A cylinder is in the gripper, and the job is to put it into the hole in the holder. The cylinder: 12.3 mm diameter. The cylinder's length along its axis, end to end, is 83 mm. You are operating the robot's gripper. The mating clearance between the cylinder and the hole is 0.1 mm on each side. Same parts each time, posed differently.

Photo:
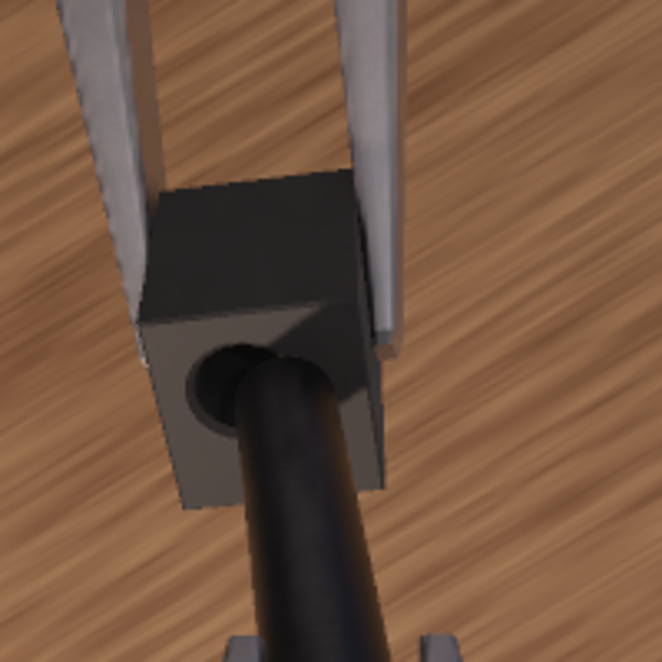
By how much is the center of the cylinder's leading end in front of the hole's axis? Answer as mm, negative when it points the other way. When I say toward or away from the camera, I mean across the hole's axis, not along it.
1

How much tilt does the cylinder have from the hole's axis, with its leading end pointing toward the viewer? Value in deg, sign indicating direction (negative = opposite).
-8

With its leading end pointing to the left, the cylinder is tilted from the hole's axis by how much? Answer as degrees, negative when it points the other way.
5
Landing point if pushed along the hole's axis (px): (286, 386)
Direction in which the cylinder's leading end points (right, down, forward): [-0.10, -0.52, 0.85]

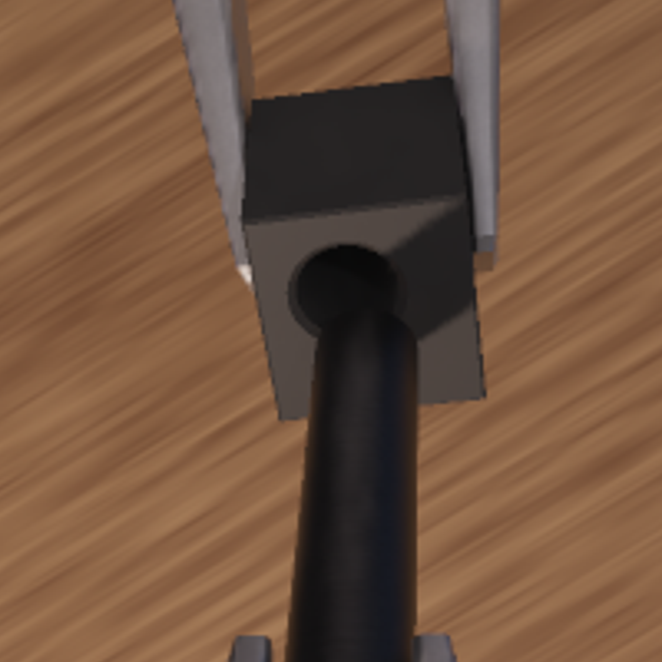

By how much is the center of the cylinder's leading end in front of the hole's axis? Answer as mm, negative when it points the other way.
-4

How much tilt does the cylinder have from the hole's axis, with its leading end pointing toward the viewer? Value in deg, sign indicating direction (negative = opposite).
-1

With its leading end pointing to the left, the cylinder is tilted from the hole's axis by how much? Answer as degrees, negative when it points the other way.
-2
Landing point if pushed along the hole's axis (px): (366, 321)
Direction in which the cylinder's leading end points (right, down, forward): [0.04, -0.62, 0.78]

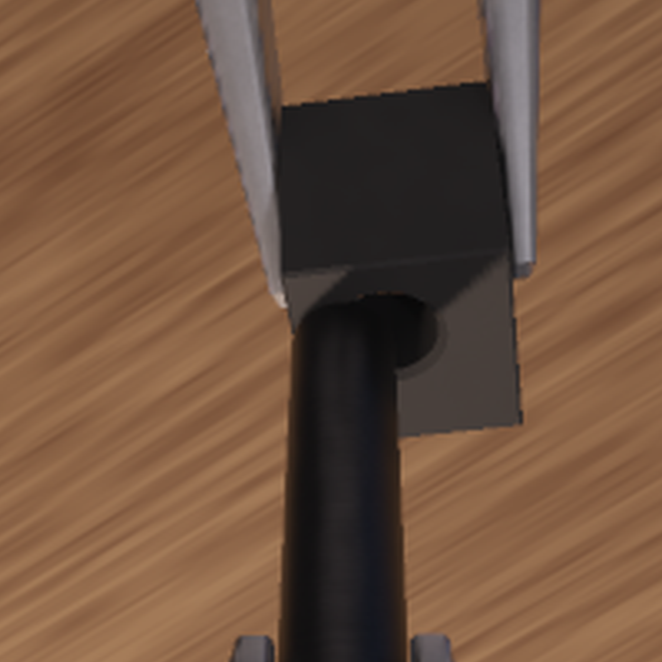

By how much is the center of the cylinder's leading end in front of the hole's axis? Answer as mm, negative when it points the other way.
1

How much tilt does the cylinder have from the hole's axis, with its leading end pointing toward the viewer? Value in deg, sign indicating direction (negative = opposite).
-10

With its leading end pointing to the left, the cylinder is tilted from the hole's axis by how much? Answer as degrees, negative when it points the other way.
-1
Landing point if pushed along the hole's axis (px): (342, 336)
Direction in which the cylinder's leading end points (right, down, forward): [0.00, -0.63, 0.77]

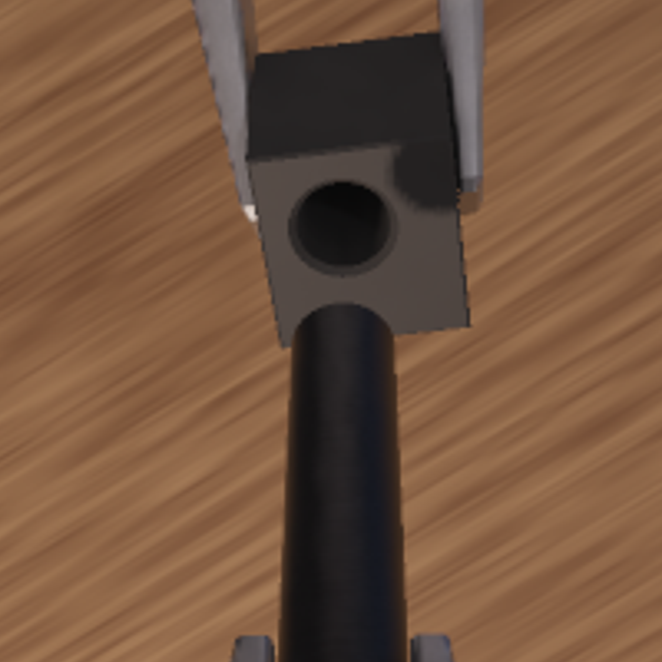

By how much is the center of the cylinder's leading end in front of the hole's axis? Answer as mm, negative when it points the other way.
0

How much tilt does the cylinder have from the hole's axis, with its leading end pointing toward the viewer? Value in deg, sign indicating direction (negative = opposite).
0

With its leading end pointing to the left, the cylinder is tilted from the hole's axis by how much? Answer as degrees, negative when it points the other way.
0
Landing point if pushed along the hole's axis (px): (343, 228)
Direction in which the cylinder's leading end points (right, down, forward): [0.00, -0.63, 0.77]

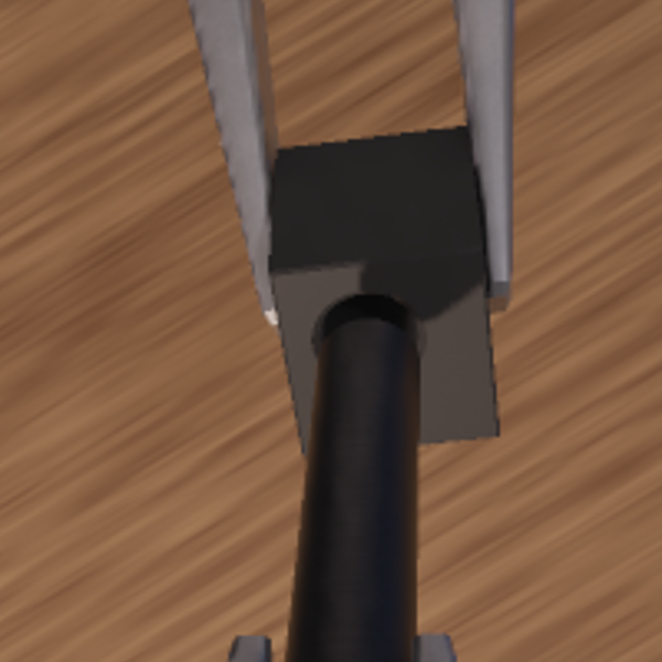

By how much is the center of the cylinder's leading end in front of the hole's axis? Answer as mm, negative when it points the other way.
5

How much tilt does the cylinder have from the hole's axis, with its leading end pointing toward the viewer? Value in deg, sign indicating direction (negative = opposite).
-3

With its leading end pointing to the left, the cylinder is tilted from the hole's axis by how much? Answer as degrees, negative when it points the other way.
-2
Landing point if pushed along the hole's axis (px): (367, 308)
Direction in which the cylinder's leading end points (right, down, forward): [0.04, -0.60, 0.80]

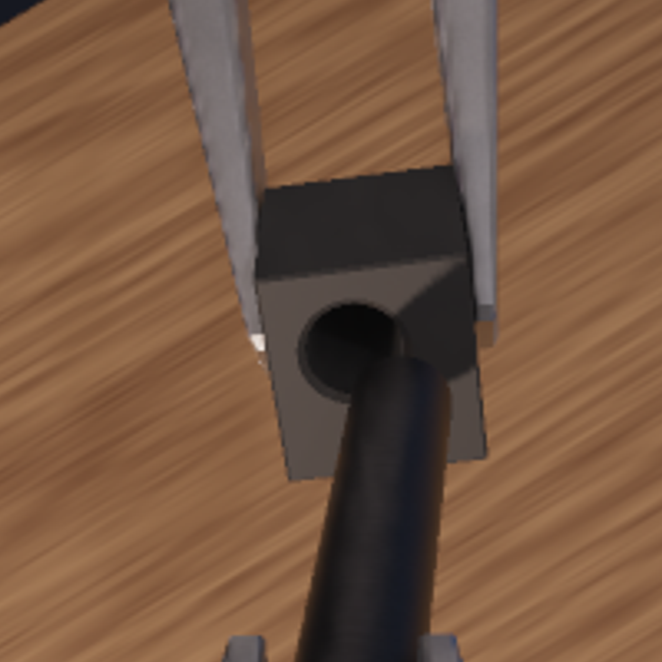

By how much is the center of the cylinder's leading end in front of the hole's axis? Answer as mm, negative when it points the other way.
-2

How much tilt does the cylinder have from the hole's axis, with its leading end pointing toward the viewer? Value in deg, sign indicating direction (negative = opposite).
0

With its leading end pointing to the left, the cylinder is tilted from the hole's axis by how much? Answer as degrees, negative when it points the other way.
-6
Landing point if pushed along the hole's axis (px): (399, 362)
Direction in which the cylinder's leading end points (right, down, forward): [0.10, -0.53, 0.85]

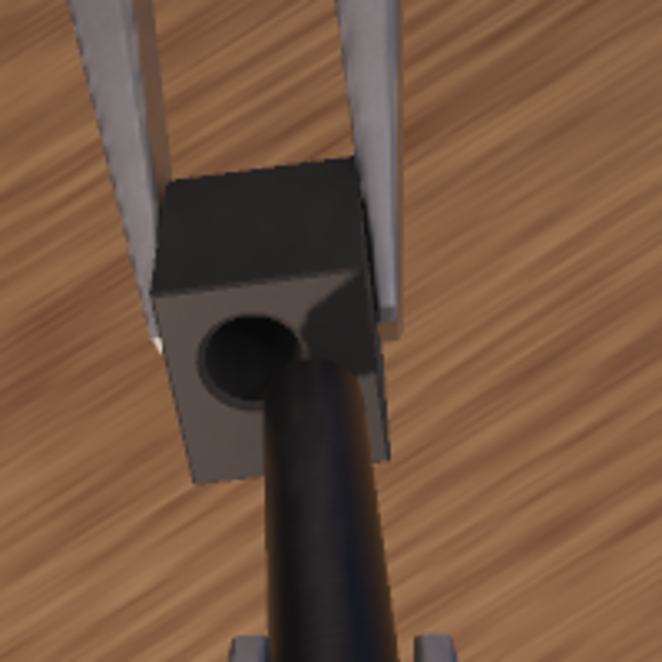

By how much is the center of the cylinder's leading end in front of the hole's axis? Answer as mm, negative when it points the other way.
1

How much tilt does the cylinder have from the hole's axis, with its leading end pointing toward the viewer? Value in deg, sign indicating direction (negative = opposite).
-5

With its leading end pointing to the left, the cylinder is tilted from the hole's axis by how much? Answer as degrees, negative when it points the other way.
2
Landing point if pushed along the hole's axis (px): (313, 358)
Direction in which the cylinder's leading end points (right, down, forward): [-0.05, -0.52, 0.85]

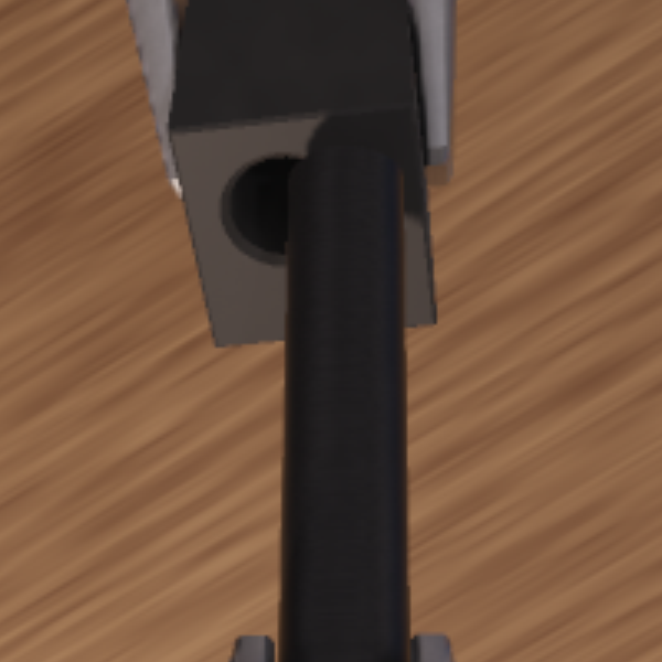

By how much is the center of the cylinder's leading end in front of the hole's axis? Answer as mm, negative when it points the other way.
6

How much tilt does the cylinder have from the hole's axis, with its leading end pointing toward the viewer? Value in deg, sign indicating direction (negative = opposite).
22

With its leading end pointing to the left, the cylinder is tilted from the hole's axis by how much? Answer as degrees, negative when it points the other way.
0
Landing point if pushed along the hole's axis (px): (346, 162)
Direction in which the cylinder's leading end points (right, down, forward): [0.00, -0.90, 0.43]
